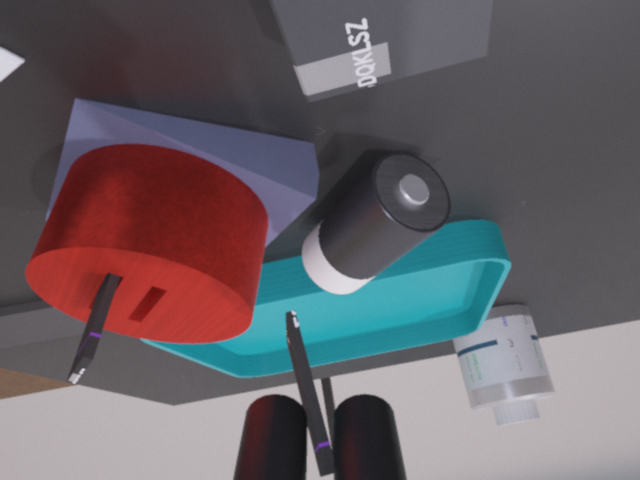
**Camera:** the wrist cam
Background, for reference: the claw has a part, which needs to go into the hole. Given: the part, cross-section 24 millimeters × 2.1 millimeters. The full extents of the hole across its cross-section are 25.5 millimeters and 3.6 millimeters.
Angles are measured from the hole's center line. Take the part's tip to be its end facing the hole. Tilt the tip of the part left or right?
Right
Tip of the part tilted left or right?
Left
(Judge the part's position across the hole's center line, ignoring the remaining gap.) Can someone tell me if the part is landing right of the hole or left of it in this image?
It's landing right of it.
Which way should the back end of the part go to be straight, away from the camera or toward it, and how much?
Toward the camera, 2.1 degrees.
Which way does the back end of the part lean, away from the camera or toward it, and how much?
Away from the camera, 2.1 degrees.
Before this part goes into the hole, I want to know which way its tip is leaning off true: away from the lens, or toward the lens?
Toward the lens
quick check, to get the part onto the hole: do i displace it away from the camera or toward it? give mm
away from the camera, 16.7 mm
